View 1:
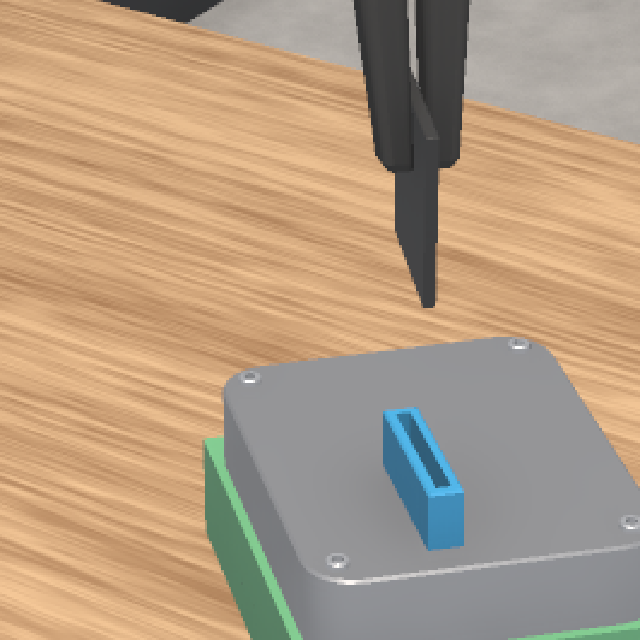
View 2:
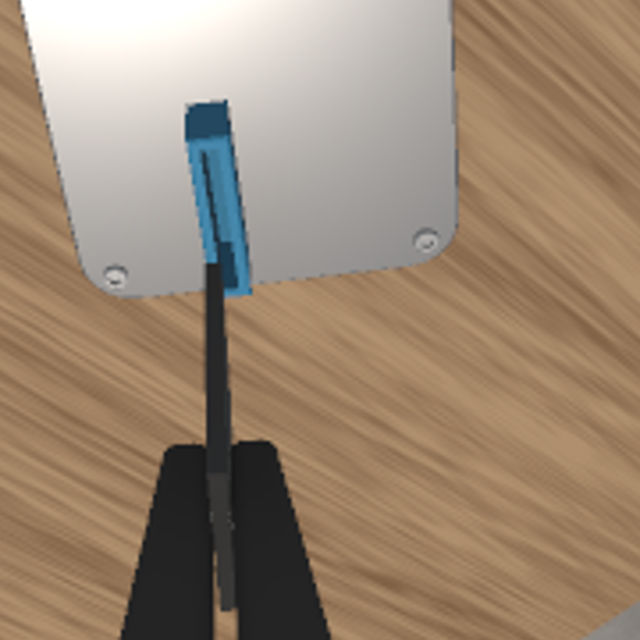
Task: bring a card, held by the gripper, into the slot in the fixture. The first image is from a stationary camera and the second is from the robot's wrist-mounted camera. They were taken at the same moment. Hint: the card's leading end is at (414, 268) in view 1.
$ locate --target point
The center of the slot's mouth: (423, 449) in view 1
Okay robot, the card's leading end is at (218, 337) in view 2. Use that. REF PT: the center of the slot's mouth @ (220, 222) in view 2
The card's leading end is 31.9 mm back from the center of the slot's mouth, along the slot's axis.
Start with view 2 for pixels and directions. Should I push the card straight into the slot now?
No. Swing the card's rear end 5° closer to the camera, pivoting on its leading end. Roll it 5° counterclockwise, as seen from its rear end. Shift the card 1 mm right and 5 mm farther from the camera. Then push it straight in.
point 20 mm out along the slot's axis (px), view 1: (423, 345)
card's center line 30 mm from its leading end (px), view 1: (417, 110)
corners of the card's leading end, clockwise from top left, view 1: (394, 230), (406, 229), (435, 307), (423, 309)
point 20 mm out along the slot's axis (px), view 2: (223, 306)
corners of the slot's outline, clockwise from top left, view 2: (199, 151), (218, 149), (239, 288), (222, 290)
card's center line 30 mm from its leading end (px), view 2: (223, 533)
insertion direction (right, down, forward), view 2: [-0.06, -0.61, 0.79]
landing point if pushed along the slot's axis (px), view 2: (213, 196)
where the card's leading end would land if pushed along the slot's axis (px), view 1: (413, 435)
